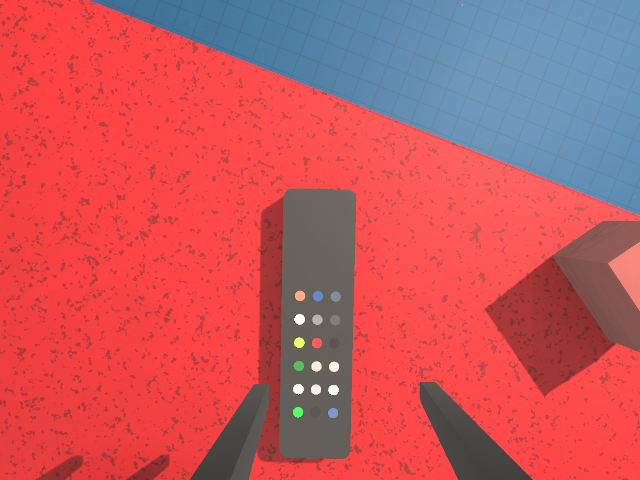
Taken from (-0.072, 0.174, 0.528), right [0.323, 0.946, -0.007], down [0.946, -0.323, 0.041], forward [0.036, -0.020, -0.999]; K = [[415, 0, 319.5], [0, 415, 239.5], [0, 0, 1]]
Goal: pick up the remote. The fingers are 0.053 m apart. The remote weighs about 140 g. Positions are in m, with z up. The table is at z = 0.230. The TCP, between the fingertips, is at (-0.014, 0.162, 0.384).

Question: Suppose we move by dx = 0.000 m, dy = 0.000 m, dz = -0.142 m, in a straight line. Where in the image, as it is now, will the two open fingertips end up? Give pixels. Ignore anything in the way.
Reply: (295, 309) and (372, 308)

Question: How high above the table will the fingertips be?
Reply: 0.013 m

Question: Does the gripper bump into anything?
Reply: Yes.

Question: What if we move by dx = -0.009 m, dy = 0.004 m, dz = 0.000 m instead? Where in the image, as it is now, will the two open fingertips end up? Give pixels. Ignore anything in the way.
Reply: (272, 363) and (423, 361)

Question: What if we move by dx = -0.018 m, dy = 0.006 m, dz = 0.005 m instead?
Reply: (266, 341) and (422, 339)

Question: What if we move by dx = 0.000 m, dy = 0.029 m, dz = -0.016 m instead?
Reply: (343, 352) and (480, 351)
